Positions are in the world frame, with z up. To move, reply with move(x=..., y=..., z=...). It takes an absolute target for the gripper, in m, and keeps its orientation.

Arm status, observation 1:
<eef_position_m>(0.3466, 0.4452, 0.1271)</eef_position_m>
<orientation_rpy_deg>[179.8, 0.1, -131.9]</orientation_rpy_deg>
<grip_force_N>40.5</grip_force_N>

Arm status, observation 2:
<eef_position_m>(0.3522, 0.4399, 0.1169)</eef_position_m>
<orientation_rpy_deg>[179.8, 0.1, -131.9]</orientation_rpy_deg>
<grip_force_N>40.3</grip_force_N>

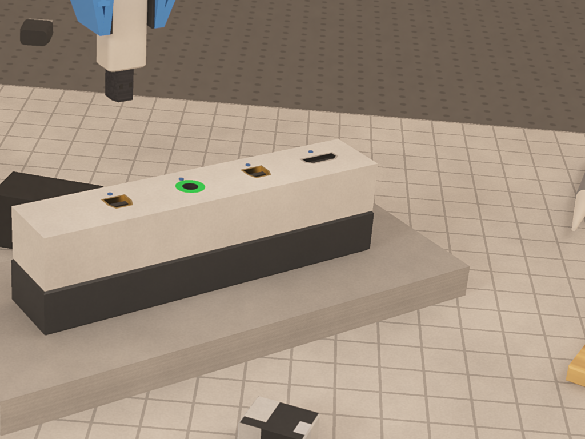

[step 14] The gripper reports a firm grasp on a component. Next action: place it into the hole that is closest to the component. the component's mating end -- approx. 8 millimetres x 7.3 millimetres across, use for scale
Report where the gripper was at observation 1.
(0.3466, 0.4452, 0.1271)
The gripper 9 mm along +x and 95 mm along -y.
move(x=0.3612, y=0.3449, z=0.1169)
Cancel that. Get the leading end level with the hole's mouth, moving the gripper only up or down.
move(x=0.3522, y=0.4399, z=0.0775)
